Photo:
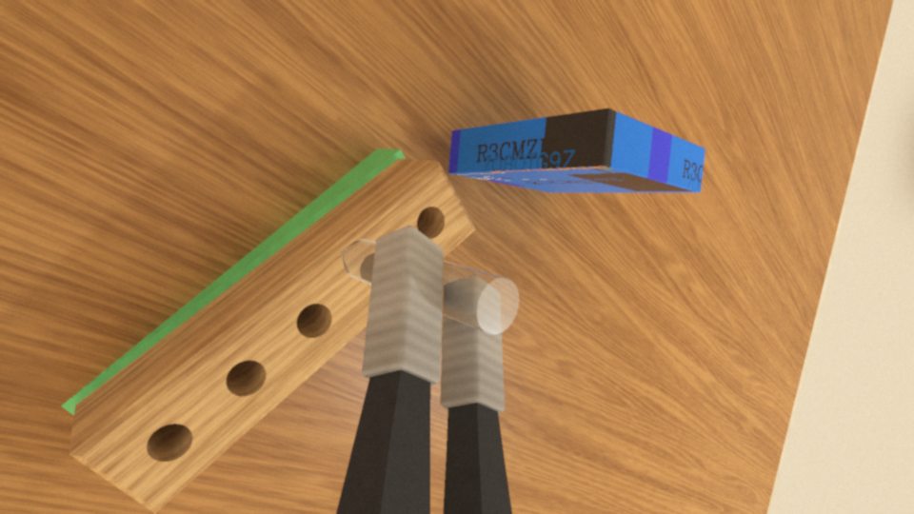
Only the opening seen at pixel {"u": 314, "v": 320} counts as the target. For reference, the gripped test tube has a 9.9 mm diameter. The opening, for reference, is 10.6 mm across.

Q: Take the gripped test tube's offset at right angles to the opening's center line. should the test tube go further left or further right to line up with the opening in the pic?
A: further left
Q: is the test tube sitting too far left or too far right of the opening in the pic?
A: too far right
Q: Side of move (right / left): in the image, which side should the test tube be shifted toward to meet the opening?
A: Left
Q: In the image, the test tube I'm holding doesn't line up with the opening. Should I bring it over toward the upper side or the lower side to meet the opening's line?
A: lower
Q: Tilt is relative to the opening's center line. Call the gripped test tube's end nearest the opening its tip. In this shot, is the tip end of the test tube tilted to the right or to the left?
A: It's tilted to the left.
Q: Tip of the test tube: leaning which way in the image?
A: Left
